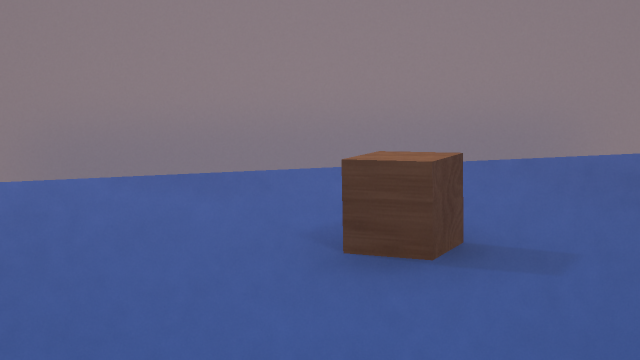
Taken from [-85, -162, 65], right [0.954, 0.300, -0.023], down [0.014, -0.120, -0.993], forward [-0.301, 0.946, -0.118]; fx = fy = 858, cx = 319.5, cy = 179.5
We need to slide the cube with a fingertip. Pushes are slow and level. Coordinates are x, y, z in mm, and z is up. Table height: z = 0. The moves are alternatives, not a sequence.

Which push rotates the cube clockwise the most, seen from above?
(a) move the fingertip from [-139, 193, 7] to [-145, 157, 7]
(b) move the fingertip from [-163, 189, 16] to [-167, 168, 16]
(a)

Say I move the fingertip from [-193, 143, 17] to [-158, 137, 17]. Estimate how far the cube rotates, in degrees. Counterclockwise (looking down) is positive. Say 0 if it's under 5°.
40

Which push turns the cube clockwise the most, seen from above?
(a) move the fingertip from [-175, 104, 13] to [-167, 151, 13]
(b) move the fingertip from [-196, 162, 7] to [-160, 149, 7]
(a)

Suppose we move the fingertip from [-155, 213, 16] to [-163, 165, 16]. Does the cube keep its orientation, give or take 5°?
No

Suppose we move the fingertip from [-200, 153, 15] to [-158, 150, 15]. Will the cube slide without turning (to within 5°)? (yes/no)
no
